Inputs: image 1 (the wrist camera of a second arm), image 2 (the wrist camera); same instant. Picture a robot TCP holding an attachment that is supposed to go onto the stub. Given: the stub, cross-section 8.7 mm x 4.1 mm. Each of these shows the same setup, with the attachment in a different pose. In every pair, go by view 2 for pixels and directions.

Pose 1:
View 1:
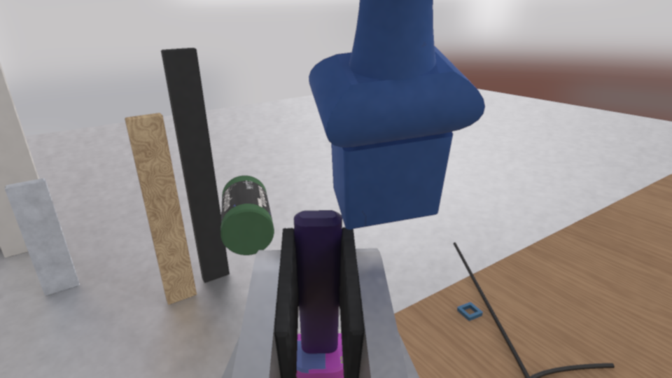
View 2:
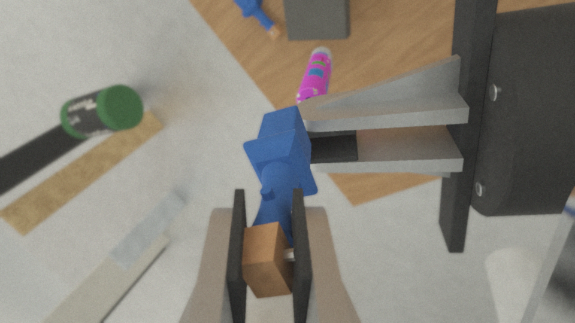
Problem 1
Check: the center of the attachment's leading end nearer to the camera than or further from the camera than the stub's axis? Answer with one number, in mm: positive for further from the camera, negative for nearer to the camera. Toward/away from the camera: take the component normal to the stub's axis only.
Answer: -10

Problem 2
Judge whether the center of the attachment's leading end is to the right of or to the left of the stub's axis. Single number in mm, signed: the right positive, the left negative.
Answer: -5
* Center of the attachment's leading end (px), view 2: [288, 130]
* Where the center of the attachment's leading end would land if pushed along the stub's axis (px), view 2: [289, 126]

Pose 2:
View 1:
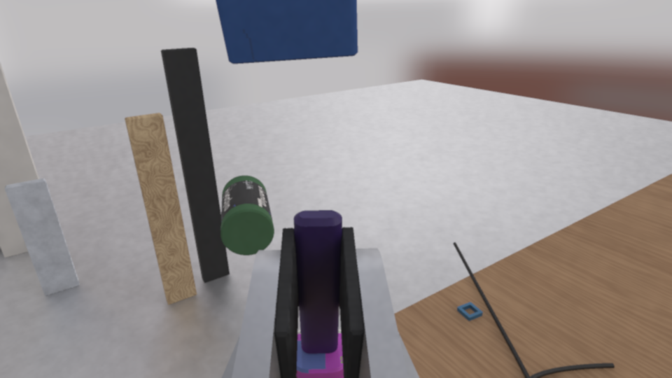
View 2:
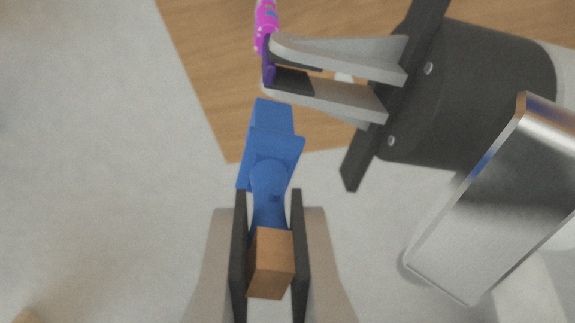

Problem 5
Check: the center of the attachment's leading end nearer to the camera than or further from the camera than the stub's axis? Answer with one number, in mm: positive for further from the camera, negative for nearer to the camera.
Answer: 2

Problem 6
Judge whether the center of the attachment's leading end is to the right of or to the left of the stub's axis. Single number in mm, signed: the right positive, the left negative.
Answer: -1
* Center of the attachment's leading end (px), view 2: [268, 121]
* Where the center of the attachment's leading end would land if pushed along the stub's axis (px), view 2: [266, 83]
